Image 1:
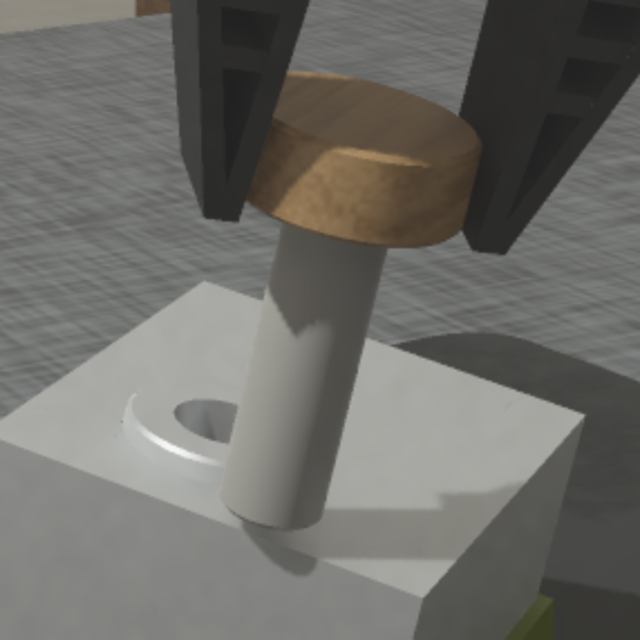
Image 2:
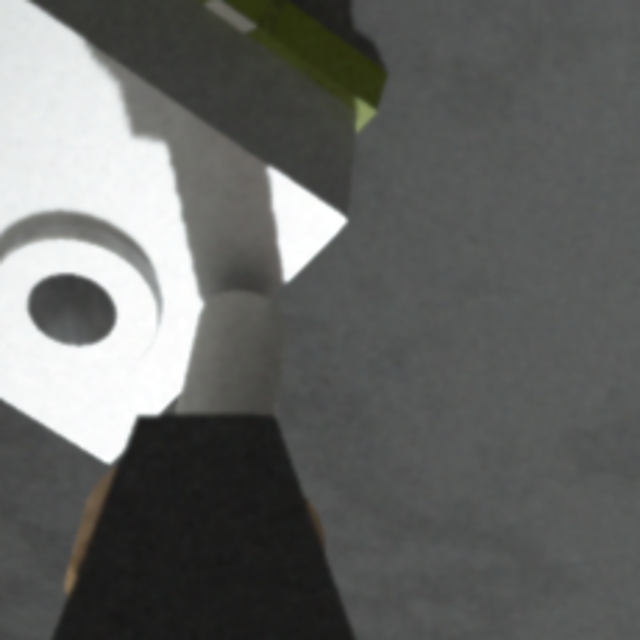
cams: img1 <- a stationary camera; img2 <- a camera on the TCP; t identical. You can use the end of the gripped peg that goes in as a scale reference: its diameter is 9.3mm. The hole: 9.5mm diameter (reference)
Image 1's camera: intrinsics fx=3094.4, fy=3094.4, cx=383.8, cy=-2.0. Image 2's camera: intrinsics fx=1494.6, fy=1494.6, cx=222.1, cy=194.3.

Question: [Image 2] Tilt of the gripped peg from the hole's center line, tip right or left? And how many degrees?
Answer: 0.0°
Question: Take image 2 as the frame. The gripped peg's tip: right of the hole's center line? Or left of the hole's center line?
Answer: Right
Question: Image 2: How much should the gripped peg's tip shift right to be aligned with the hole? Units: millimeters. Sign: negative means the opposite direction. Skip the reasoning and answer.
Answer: -17
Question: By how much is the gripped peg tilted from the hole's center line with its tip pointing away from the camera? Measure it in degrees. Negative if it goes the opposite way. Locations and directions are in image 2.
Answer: 0.0
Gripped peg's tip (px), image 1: [269, 508]
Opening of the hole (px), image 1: [224, 422]
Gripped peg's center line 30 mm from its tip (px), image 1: [345, 190]
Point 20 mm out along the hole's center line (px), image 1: [271, 222]
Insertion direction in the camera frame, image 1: [-0.23, 0.94, 0.26]
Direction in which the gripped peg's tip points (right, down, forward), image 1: [-0.23, 0.94, 0.26]
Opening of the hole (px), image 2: [72, 310]
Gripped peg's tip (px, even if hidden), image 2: [242, 324]
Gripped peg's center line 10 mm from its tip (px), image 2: [230, 389]
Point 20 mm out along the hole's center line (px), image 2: [26, 443]
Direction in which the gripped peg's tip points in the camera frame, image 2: [0.12, -0.54, 0.83]
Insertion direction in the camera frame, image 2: [0.12, -0.54, 0.83]
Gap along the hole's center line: 0 mm
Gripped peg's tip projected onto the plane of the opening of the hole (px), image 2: [242, 323]
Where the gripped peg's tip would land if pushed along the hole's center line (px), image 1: [268, 510]
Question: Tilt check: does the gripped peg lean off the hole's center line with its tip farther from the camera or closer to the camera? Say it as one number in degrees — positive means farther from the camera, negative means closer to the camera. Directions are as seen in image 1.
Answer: 0.0
